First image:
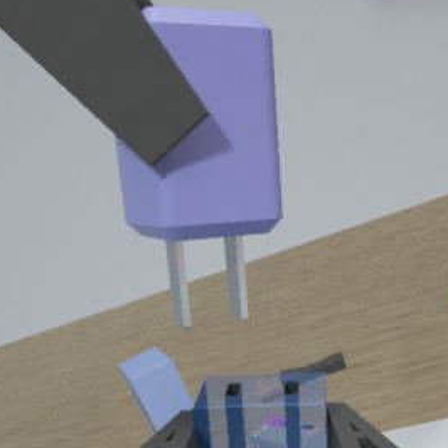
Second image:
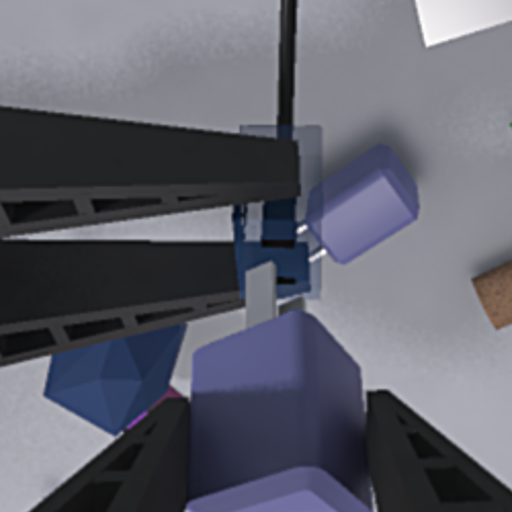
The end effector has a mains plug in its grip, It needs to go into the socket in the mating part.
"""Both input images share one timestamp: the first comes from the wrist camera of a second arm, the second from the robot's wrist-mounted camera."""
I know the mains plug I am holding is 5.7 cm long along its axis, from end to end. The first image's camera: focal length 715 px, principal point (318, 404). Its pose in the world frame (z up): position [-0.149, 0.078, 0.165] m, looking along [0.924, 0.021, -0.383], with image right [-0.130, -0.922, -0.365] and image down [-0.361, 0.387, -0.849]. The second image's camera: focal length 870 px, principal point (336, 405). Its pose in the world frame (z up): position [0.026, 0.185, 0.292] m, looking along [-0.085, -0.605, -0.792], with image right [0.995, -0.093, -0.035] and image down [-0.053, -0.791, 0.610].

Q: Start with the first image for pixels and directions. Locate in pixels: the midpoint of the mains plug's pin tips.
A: (211, 322)
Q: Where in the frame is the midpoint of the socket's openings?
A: (262, 388)
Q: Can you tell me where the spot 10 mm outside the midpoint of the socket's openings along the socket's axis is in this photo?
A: (259, 344)
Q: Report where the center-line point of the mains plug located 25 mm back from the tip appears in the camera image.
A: (200, 199)
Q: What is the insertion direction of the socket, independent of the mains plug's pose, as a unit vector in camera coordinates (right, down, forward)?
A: [0.03, 0.93, 0.37]
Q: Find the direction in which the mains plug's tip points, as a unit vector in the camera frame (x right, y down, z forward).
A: [0.04, 0.95, 0.31]
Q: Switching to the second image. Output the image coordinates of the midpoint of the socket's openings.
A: (278, 262)
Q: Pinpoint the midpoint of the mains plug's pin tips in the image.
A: (276, 284)
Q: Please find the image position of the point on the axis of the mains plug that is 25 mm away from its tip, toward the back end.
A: (278, 380)
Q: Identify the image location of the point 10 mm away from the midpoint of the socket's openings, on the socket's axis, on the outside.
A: (277, 296)
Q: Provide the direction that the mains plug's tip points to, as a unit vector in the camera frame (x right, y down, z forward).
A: [-0.06, -0.83, 0.55]
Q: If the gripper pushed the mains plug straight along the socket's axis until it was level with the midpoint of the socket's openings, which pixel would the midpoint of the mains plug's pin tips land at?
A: (278, 233)
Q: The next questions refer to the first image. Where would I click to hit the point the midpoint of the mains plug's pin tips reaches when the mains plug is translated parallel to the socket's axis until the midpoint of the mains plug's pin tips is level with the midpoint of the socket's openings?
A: (217, 389)
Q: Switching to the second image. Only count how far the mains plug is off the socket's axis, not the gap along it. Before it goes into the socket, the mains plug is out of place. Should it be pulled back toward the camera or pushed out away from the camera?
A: Pushed out
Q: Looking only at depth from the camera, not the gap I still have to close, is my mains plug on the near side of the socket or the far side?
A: It's on the near side.
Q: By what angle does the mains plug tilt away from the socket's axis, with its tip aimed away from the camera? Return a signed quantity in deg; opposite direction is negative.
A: 1
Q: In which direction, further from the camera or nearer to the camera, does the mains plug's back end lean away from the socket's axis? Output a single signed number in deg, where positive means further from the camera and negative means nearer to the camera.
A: -1
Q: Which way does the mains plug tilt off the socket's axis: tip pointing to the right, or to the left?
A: left
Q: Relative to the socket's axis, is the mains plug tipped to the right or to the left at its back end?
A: right
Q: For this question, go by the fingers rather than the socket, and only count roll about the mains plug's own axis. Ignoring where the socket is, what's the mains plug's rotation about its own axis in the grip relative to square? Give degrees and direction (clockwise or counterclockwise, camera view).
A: 29° counterclockwise
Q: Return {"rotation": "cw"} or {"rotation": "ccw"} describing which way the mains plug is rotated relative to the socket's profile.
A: {"rotation": "ccw"}
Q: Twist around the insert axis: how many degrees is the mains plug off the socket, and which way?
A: 29°, counterclockwise
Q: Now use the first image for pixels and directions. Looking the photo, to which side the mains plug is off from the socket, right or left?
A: Left
